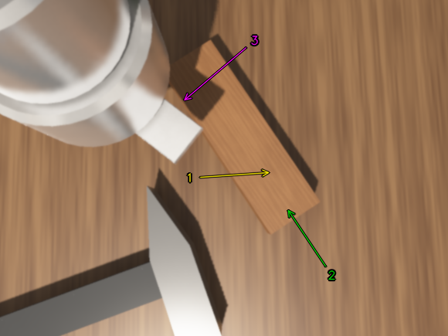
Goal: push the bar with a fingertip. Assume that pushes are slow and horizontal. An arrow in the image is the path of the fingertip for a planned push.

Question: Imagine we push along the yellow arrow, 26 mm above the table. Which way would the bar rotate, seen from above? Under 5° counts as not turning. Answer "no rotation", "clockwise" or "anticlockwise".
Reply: anticlockwise

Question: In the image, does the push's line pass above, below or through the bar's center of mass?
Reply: Below it

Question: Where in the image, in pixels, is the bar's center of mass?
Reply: (239, 138)

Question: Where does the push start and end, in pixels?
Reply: From (200, 177) to (268, 172)
